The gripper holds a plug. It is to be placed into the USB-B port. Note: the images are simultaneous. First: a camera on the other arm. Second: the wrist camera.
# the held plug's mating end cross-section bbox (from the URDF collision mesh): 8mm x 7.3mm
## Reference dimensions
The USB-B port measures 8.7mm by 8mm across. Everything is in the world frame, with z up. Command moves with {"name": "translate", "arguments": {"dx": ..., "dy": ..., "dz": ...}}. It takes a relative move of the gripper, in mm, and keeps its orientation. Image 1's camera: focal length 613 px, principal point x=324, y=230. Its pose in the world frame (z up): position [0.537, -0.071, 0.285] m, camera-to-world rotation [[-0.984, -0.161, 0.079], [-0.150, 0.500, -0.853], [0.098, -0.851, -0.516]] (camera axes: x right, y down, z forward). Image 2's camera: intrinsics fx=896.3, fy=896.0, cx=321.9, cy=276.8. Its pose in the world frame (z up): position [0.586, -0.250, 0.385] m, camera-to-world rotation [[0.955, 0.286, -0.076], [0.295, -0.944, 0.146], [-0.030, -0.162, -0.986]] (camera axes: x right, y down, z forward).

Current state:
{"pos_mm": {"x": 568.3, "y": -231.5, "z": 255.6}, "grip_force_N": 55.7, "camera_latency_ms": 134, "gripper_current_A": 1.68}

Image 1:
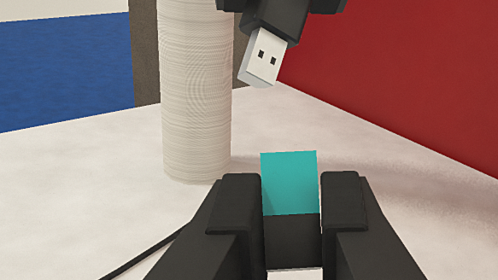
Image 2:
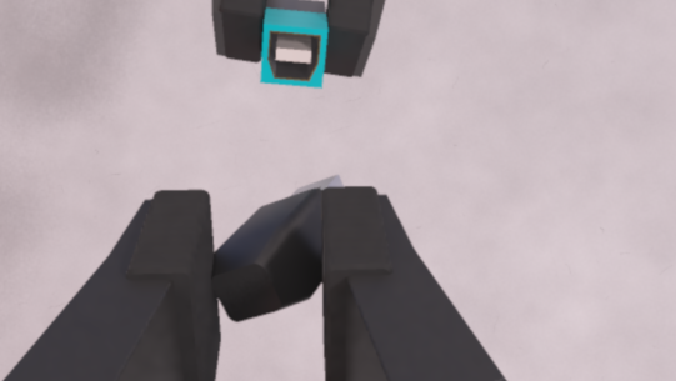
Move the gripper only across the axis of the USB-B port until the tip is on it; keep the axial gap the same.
{"name": "translate", "arguments": {"dx": -9.1, "dy": 12.0, "dz": 11.5}}
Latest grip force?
55.7 N
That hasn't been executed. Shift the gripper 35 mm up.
{"name": "translate", "arguments": {"dx": 0.0, "dy": 0.0, "dz": 35.0}}
